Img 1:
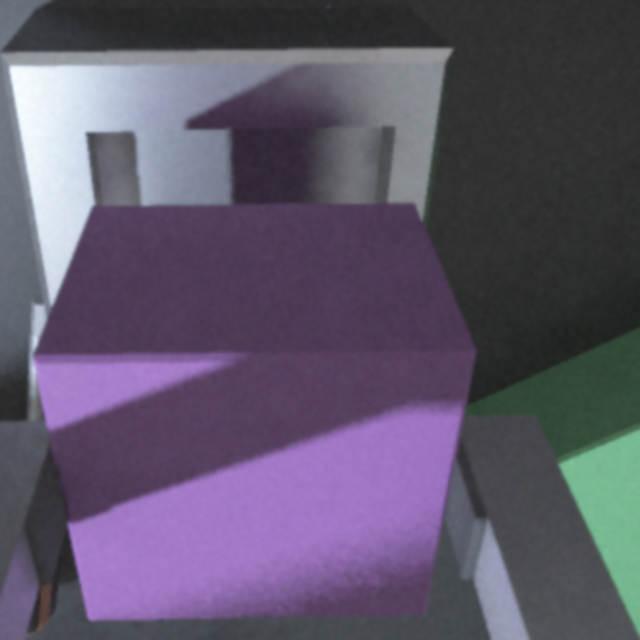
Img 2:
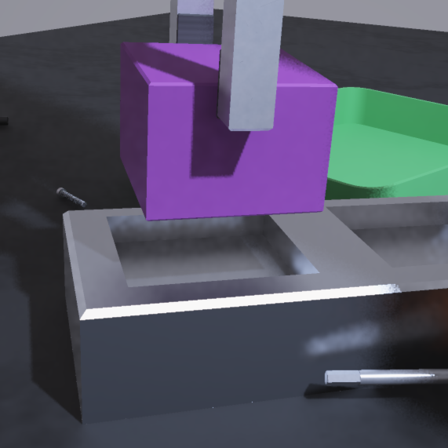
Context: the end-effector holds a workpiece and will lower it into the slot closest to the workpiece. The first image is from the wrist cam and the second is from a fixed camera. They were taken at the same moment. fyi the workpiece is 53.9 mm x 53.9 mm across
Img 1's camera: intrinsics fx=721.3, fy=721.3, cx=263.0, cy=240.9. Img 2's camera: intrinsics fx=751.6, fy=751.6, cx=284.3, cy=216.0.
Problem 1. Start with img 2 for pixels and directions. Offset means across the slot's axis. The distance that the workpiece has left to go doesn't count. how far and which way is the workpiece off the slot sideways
2.4 mm right

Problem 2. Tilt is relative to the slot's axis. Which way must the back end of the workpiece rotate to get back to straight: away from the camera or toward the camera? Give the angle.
Away from the camera, 3°

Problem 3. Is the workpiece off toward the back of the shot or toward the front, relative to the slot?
Toward the back
